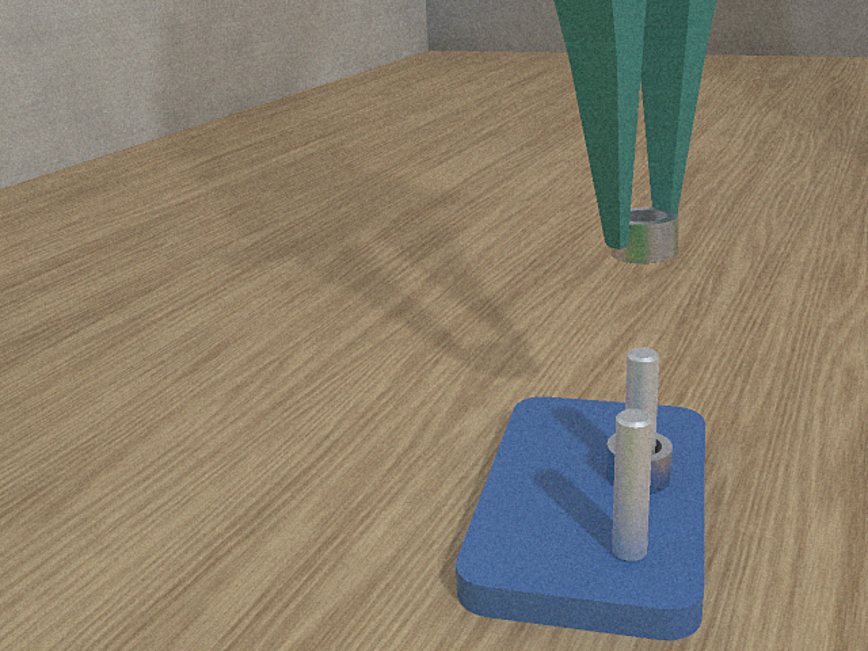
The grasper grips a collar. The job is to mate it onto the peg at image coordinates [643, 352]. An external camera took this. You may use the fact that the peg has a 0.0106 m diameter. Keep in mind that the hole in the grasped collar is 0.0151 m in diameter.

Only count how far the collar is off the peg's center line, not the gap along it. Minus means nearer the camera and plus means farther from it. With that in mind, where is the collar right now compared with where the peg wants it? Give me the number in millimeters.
+16.7 mm
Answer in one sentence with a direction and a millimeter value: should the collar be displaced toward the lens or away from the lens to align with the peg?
It should be displaced 16.7 mm toward the lens.
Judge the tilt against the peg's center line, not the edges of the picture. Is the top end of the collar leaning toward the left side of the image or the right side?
Left side
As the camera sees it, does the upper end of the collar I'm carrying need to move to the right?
Yes
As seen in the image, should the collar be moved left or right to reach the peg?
Right
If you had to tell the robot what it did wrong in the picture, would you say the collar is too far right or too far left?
I'd say it's too far left.
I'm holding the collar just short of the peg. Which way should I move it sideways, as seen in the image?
Right.
